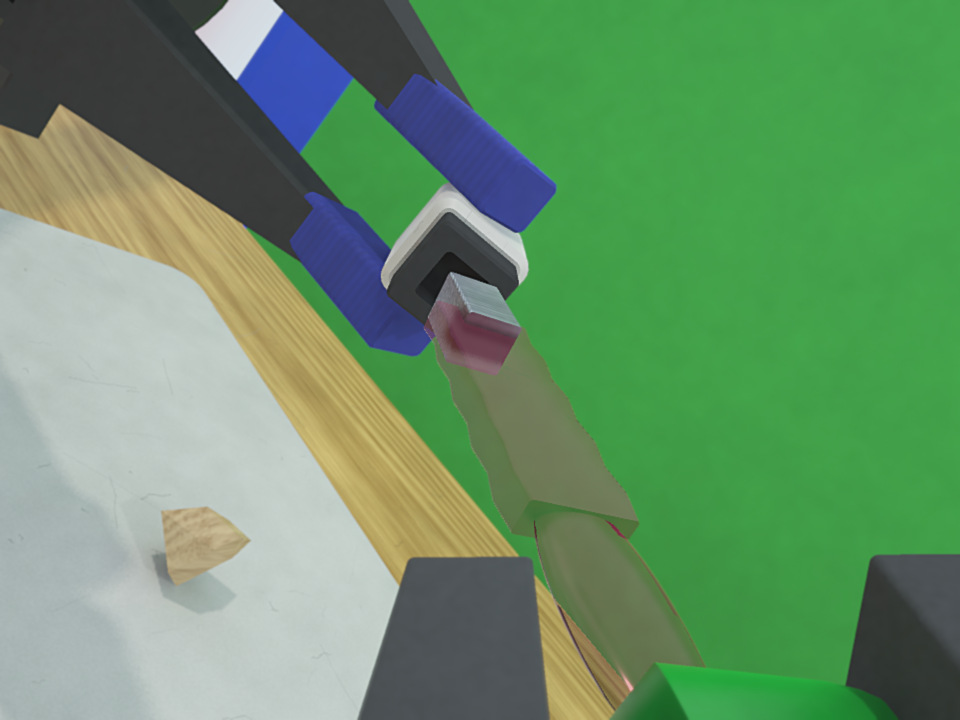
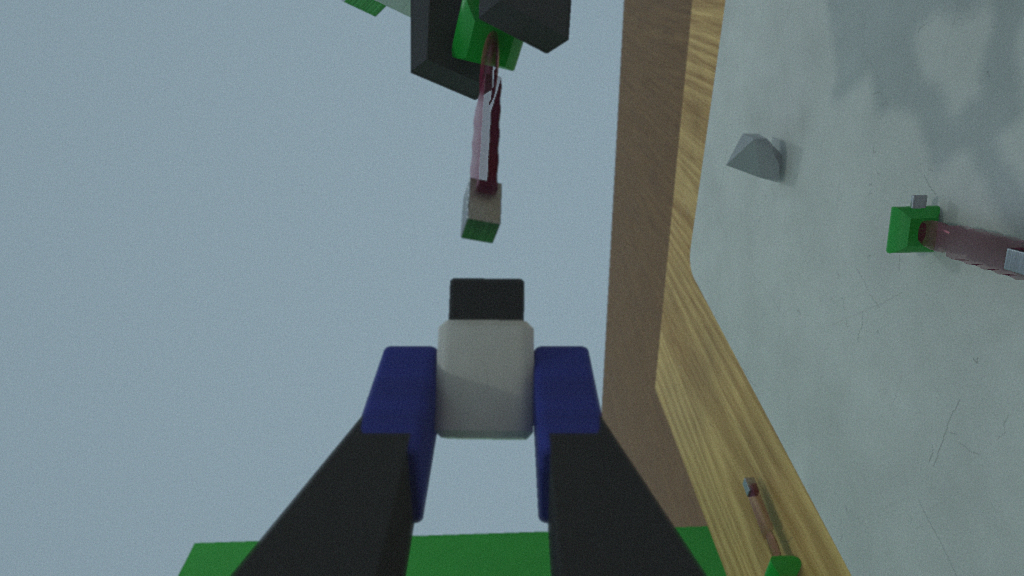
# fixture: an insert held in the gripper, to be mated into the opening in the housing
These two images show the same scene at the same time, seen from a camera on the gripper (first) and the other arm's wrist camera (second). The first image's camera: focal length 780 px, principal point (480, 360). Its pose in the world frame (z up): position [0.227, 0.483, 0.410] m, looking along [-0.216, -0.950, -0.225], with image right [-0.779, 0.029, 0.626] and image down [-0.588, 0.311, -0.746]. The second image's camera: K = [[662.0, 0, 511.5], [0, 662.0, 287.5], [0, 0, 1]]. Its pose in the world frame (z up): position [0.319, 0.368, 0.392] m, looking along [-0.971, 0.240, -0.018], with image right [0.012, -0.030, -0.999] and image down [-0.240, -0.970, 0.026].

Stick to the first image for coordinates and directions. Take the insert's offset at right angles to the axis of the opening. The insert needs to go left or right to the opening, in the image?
Left
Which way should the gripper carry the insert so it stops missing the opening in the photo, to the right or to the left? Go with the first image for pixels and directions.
It should carry it to the left.
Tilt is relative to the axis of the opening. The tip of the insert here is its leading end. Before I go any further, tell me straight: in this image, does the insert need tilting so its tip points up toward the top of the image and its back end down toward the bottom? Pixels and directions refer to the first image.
No
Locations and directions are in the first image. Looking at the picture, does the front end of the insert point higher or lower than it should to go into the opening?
higher
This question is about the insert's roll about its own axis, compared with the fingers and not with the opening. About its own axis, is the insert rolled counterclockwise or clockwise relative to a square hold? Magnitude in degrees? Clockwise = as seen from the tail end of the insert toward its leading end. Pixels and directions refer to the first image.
27.0° clockwise
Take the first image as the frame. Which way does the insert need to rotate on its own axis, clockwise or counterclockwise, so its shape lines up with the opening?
Clockwise
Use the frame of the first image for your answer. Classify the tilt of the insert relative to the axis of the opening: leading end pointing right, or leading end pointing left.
Left
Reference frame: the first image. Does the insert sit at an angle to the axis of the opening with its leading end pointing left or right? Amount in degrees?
14.7° left
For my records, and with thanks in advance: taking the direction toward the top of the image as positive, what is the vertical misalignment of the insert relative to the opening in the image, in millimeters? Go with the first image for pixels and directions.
+1.0 mm
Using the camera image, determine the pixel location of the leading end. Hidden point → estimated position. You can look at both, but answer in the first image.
(462, 302)
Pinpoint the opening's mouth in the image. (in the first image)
(452, 288)
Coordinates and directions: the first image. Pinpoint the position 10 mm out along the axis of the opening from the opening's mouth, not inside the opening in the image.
(449, 312)
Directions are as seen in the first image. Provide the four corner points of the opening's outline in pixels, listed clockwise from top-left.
(448, 249), (492, 285), (456, 326), (413, 291)
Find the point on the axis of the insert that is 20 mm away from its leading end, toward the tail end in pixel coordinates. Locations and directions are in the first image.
(518, 413)
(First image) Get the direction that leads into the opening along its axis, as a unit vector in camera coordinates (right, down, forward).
[0.00, -0.34, 0.94]
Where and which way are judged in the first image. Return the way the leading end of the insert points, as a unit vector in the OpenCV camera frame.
[-0.26, -0.53, 0.81]
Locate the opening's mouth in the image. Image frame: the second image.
(488, 286)
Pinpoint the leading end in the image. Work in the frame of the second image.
(480, 231)
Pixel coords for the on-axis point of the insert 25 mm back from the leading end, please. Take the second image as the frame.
(486, 125)
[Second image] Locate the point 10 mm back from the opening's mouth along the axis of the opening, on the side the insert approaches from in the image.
(490, 228)
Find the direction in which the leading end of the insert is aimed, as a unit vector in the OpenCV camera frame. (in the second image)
[-0.02, 0.84, -0.55]
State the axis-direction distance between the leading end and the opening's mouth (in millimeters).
9.5
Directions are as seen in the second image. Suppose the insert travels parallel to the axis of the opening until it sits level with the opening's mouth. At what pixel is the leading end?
(478, 287)
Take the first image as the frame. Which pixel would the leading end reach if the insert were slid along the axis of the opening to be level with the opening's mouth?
(463, 279)
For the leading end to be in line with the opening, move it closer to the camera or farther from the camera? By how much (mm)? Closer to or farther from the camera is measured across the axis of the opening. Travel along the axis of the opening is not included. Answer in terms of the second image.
0.4 mm closer
